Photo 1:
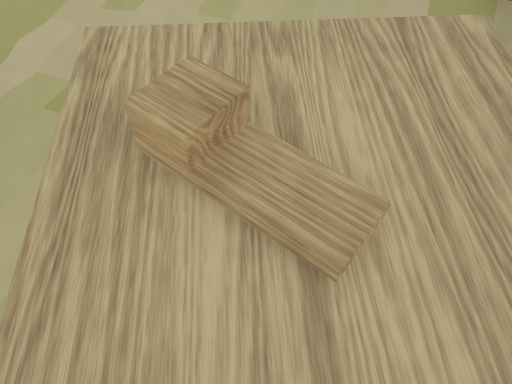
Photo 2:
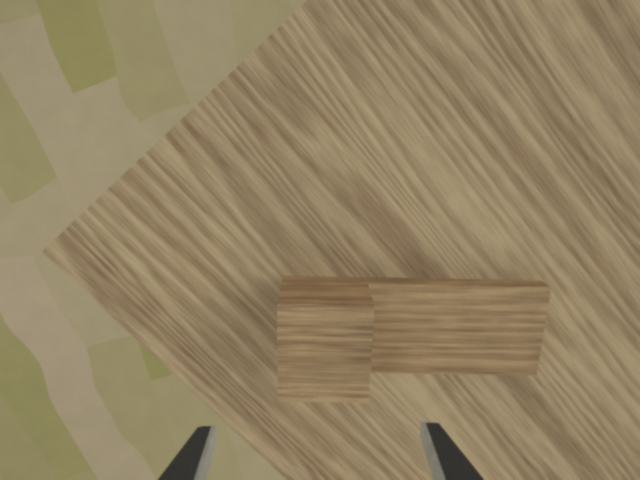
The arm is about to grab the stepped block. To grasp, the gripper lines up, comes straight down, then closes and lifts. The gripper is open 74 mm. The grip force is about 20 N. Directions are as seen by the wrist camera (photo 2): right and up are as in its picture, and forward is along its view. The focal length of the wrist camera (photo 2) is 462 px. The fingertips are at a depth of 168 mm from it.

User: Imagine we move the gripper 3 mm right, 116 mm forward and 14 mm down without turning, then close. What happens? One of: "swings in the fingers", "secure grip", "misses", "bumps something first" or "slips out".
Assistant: secure grip

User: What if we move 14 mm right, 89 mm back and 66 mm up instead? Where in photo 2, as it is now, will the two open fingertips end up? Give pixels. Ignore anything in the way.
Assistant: (183, 260) and (616, 254)

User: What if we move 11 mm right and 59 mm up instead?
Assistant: (247, 270) and (450, 267)
